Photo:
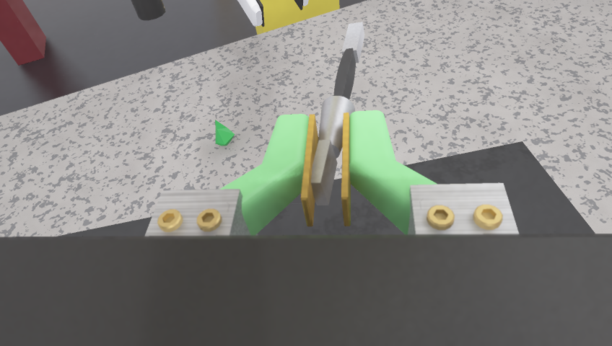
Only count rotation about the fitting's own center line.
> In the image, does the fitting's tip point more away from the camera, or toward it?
Away

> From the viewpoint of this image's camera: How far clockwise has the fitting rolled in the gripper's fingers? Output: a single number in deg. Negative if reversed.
-8

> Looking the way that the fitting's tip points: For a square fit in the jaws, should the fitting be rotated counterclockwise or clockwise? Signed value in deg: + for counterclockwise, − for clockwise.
-8
